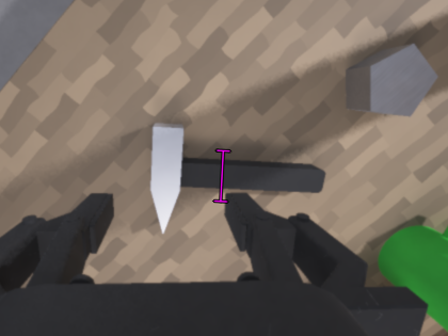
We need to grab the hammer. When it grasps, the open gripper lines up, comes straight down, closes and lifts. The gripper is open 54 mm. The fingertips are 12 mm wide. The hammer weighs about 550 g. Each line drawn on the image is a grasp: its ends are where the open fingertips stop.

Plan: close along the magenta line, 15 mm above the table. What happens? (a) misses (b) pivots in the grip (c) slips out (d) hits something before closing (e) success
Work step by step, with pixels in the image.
Open fingertips: [220, 201] and [223, 150]
Way in: clear.
The fingers overlap it by 6 mm from their tips.
Width at the pads: 25 mm
Once gripped, the pads press on it head-on.
Weight: about 550 g
Center of mass: [173, 169], 49 mm horizontally from the middle of where it's gripped
That's more twist than the pads can resist.
Answer: b
